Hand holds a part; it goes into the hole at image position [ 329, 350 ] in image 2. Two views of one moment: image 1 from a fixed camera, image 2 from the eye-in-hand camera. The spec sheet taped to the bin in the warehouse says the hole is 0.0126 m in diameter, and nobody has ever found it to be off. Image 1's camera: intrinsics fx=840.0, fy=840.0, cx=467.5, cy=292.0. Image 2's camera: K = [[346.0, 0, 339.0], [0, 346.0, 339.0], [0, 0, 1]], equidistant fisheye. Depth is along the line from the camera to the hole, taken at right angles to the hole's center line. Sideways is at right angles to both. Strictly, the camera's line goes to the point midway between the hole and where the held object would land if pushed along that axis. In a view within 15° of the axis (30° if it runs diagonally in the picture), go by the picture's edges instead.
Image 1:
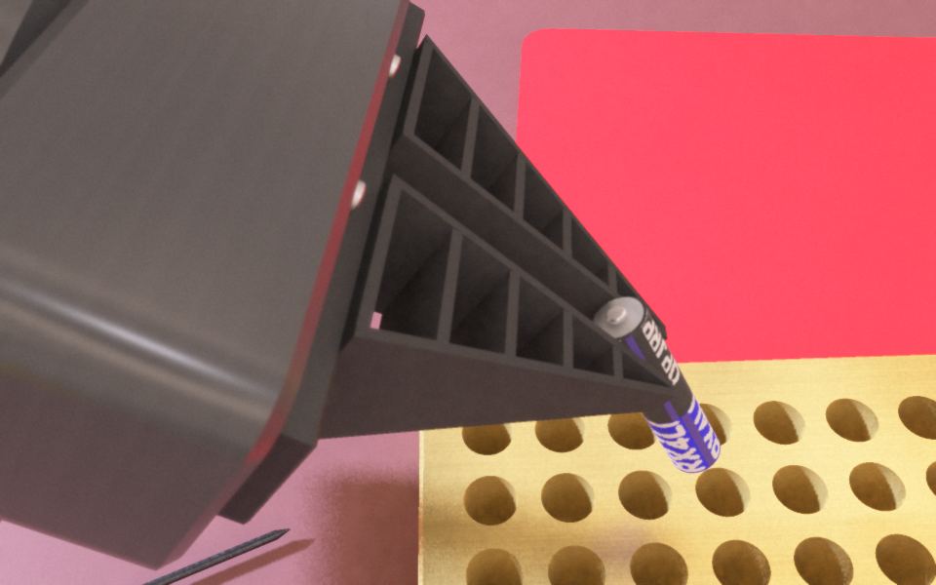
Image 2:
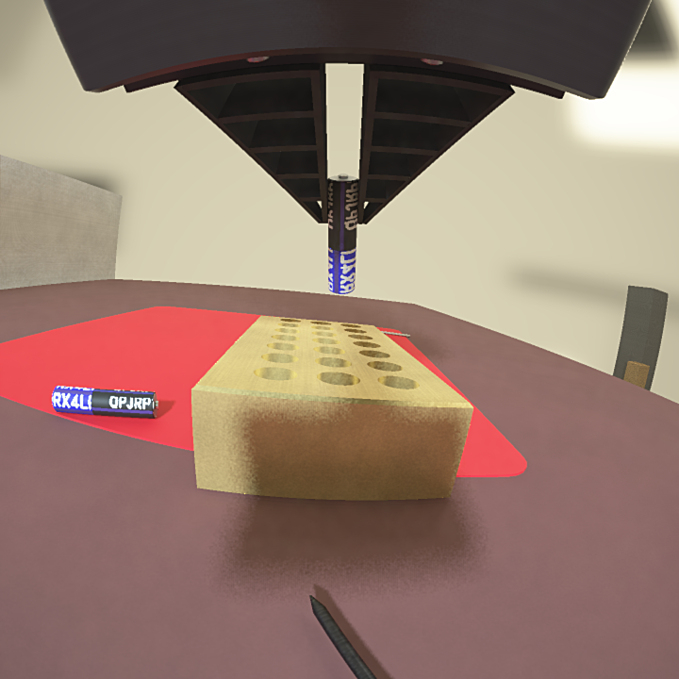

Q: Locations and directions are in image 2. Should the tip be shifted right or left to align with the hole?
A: Left

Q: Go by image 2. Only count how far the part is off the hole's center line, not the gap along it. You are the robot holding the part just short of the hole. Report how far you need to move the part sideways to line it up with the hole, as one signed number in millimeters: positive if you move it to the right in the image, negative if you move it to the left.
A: -2 mm

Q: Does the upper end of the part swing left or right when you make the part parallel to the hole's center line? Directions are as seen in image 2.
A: Right

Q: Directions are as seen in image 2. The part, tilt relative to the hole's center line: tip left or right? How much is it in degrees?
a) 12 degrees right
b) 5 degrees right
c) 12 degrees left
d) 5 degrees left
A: b

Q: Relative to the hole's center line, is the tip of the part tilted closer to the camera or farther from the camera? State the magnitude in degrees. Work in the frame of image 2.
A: 28 degrees farther

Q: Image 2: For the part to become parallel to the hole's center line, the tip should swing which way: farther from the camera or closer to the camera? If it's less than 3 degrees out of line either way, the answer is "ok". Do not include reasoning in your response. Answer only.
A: Closer

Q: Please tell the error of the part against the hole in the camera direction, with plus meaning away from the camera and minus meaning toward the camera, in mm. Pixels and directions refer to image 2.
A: +7 mm

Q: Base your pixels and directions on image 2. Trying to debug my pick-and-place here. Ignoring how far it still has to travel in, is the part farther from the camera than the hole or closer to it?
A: Farther

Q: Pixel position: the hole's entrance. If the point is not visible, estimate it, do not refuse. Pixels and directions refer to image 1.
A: (645, 494)

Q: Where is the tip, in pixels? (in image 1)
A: (695, 452)

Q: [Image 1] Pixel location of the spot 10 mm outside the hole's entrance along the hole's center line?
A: (651, 473)

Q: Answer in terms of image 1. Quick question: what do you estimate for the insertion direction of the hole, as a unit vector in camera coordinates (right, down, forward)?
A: [0.02, 0.65, 0.76]

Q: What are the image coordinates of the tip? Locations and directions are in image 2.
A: (341, 288)

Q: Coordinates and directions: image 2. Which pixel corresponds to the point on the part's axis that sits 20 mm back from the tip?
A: (342, 241)

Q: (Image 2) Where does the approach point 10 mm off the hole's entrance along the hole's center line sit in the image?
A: (332, 324)

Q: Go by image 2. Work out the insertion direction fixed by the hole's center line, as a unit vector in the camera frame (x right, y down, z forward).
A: [-0.11, 0.98, 0.18]

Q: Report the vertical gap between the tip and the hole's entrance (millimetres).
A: 24

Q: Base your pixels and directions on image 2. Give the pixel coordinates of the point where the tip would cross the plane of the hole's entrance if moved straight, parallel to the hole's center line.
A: (335, 347)

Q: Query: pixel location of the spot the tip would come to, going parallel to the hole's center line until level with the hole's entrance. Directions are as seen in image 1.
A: (676, 504)
